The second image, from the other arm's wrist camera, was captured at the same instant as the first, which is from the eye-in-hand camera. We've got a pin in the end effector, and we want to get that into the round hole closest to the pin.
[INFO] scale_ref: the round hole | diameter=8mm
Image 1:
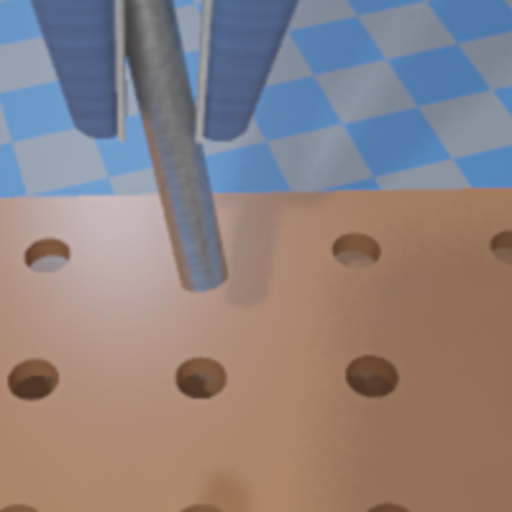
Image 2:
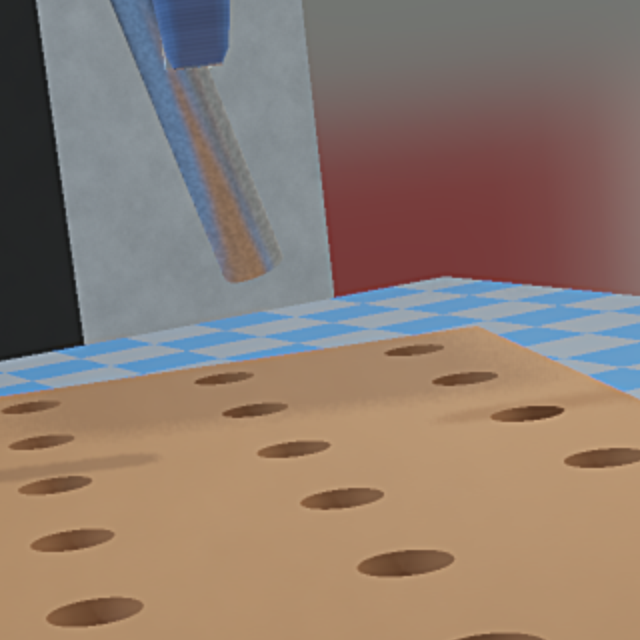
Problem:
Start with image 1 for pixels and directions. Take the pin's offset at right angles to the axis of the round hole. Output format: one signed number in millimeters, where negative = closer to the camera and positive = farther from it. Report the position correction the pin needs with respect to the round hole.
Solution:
-2
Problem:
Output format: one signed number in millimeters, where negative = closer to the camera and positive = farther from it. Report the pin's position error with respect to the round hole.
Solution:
2
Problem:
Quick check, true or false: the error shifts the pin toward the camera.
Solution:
False
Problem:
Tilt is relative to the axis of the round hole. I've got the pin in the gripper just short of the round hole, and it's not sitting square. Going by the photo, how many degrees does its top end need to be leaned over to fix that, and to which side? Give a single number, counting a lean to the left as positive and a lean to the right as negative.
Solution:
-11°
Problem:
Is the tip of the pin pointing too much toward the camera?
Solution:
Yes
